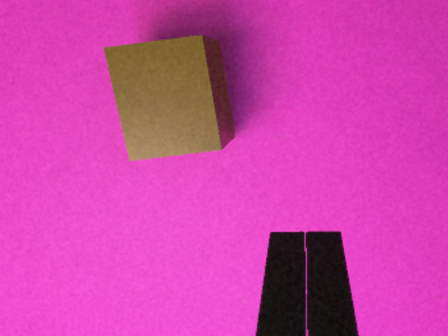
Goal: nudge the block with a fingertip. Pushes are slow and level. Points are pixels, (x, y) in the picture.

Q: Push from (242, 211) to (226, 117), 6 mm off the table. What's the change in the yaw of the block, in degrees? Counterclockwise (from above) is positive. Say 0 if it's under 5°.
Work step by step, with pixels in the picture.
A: In the picture, it goes mostly up.
The center of mass is at (177, 97). Projected to the push's height, it's at (185, 96).
The push's line passes right of the center of mass.
Pushing up, right of the center of mass, turns it counterclockwise.
Answer: 16
